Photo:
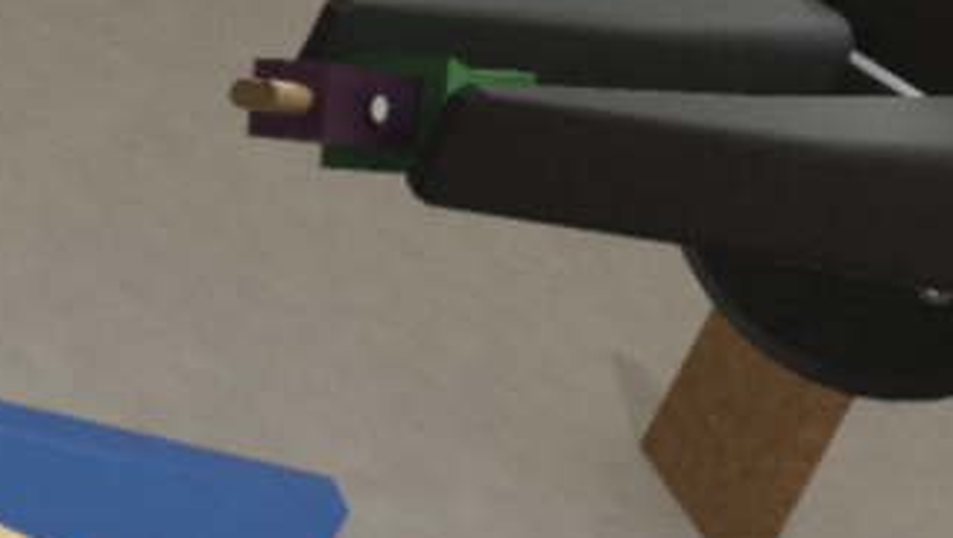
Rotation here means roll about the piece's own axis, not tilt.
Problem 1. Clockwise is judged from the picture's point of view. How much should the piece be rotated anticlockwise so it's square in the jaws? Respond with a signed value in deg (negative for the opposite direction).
-27

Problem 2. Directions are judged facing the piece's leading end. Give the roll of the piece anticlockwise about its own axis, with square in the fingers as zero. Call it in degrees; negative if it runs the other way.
+27
